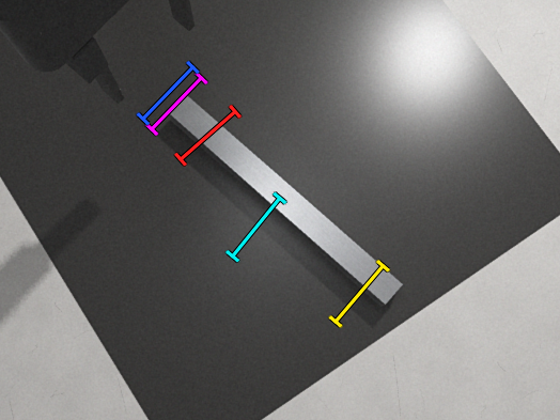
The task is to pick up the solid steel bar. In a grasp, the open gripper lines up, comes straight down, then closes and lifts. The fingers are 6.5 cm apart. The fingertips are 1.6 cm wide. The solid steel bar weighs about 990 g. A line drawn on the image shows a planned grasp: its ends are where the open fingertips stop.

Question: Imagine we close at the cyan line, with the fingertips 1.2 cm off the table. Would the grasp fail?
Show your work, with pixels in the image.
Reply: Open fingertips: (232, 256) and (279, 198)
Way in: a finger hits the solid steel bar at (277, 185).
Answer: Yes.
